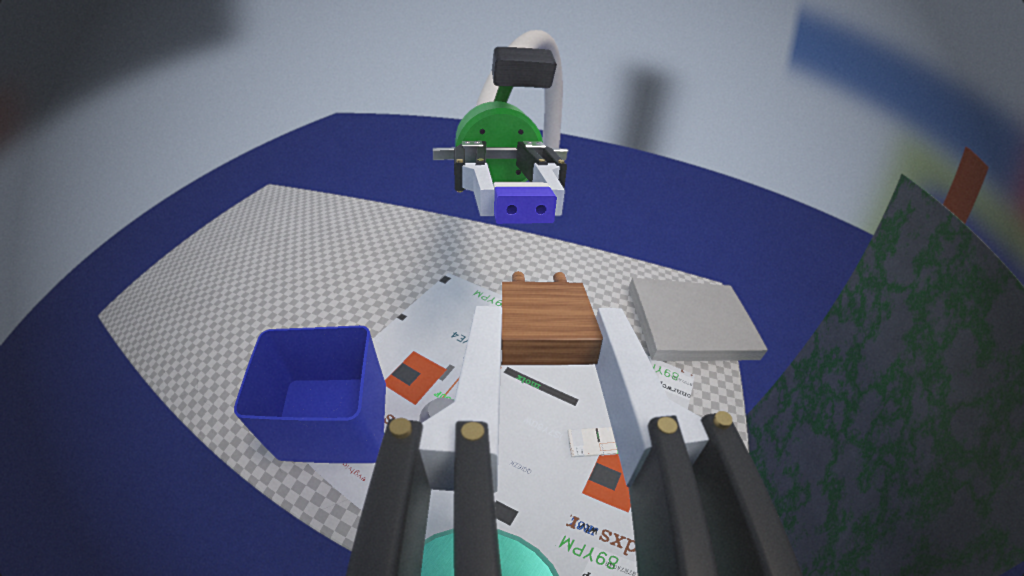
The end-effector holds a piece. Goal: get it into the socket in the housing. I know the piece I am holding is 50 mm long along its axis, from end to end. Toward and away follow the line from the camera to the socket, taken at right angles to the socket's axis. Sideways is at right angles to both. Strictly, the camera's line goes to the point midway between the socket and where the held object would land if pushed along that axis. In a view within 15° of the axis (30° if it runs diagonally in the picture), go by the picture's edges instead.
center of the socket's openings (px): [526, 209]
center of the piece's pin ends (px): [538, 276]
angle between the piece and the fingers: 0.8°
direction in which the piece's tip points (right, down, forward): [-0.02, -0.50, 0.87]
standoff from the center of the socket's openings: 68.1 mm
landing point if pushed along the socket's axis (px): [514, 209]
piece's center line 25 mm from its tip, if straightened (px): [552, 315]
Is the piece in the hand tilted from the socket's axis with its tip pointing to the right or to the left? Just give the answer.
right
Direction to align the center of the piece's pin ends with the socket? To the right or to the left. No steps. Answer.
right
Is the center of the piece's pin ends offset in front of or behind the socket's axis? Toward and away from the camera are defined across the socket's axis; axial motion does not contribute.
in front
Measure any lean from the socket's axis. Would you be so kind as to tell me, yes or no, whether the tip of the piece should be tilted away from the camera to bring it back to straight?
No
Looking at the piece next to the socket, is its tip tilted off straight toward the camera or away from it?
Its tip is tilted off away from the camera.
